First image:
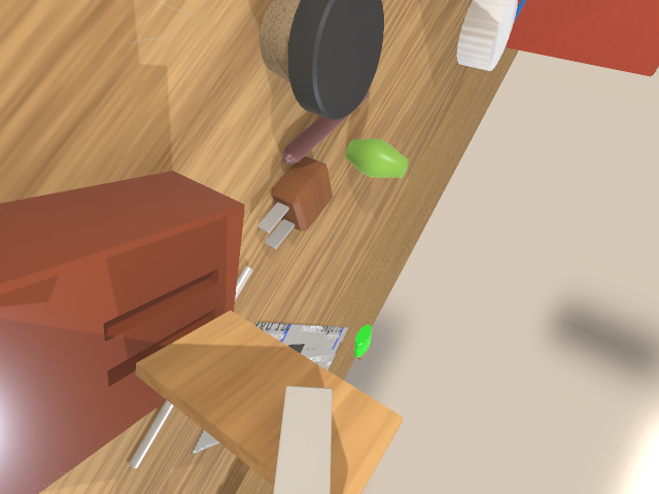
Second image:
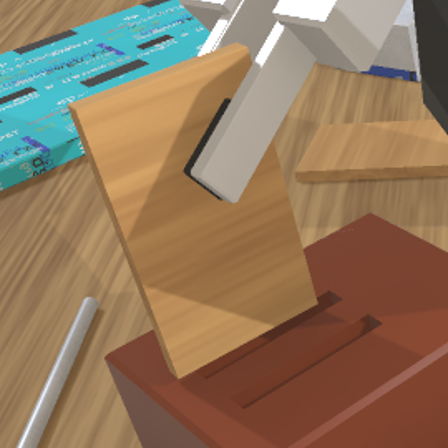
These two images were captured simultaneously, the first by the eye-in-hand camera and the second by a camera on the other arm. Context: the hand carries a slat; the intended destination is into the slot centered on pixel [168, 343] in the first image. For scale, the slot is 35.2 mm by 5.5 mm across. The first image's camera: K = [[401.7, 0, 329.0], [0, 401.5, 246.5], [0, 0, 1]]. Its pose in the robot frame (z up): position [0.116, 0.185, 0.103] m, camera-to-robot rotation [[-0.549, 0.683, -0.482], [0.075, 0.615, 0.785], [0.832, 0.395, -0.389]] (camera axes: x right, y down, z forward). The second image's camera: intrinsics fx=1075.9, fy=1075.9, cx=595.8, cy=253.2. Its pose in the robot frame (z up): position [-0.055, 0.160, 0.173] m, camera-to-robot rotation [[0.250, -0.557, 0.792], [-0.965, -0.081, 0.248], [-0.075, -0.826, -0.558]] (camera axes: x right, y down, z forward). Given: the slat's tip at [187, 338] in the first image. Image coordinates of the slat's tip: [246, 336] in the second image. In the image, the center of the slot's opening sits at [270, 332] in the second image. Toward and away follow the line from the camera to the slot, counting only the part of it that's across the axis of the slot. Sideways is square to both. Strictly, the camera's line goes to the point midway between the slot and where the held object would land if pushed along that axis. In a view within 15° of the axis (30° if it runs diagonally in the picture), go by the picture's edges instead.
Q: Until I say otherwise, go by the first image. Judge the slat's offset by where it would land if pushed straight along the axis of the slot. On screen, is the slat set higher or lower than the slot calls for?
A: higher
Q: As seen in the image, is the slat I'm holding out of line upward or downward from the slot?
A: upward
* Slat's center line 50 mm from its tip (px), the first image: [332, 439]
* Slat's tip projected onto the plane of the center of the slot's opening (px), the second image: [248, 343]
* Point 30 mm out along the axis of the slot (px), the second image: [234, 217]
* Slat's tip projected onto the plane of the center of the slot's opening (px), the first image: [183, 335]
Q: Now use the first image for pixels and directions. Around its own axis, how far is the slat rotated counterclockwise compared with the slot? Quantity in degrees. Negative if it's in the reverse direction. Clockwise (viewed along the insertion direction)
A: -3
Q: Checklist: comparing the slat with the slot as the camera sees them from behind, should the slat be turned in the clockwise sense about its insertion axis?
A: No
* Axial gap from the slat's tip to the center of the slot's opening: 2 mm
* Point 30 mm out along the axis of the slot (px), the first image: [249, 401]
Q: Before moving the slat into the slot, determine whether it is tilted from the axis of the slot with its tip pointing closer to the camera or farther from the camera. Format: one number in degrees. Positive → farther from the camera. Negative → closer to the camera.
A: 0
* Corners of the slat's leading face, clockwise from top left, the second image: [170, 371], [308, 297], [318, 304], [178, 379]
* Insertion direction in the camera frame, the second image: [0.07, 0.83, 0.56]
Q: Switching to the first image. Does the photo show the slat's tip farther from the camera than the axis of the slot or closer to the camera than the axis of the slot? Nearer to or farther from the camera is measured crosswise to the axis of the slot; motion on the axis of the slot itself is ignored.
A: Farther
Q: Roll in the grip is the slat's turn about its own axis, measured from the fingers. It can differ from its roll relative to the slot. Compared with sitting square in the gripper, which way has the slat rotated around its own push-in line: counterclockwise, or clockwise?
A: It has rotated clockwise, by 16 degrees.
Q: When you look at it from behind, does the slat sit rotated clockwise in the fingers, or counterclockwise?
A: clockwise
